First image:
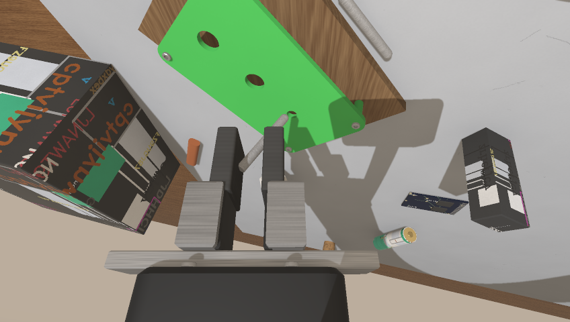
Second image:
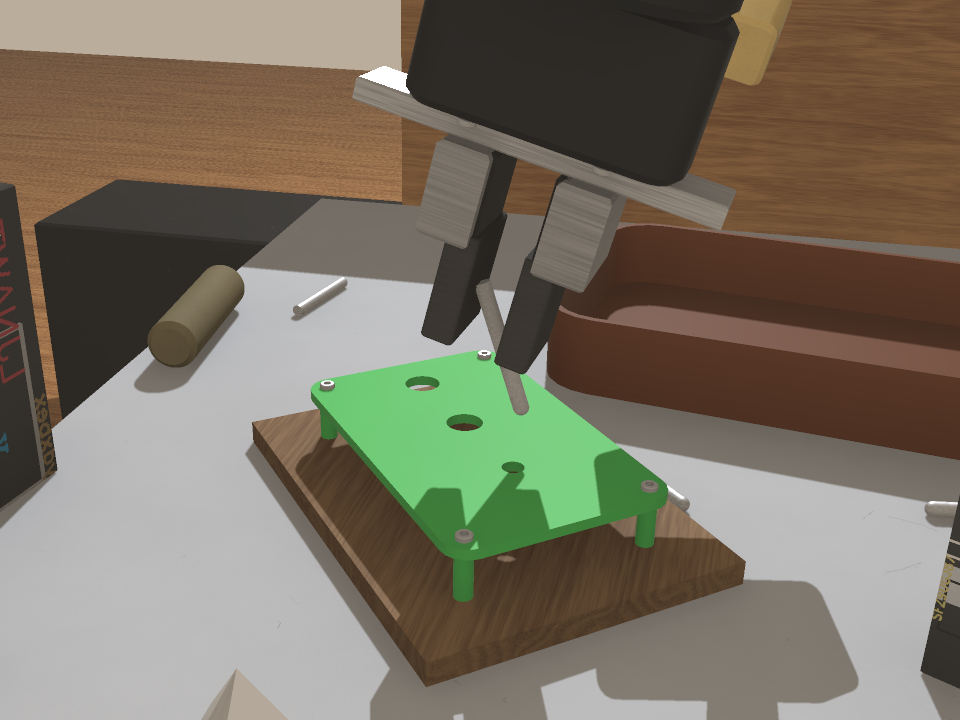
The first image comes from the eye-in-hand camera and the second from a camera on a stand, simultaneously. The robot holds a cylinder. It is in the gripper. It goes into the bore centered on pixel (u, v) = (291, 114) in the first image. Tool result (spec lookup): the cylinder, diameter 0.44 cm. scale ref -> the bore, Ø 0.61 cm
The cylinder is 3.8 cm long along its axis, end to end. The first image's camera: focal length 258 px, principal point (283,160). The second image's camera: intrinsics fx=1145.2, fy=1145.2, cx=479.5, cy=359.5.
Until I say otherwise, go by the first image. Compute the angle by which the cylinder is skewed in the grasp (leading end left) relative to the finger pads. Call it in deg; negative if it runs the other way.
-33.5

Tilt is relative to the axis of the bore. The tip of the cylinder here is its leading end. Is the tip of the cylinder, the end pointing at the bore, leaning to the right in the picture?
Yes

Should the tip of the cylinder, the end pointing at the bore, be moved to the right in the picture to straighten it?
No

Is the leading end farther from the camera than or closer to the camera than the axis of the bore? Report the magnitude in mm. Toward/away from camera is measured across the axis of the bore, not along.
10.6 mm closer
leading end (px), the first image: (286,115)
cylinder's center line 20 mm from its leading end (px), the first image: (263,141)
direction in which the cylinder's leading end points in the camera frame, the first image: [0.55, -0.71, 0.43]
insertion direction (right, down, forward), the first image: [0.24, -0.84, 0.49]
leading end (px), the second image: (523,414)
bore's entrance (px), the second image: (513,467)
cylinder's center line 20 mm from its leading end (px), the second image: (502,346)
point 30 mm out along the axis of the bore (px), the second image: (517,363)
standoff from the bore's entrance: 10.3 mm
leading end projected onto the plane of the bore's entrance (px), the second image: (521,448)
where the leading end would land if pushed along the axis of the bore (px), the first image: (291,101)

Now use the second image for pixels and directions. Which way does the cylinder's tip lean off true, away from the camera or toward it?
Toward

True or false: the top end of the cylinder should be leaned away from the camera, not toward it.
False

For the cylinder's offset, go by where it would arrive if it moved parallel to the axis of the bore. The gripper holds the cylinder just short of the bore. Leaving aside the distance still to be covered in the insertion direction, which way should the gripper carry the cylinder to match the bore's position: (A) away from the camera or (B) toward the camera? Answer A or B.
B

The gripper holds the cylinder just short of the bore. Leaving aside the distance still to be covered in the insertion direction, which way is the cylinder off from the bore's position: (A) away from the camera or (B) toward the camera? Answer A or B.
A
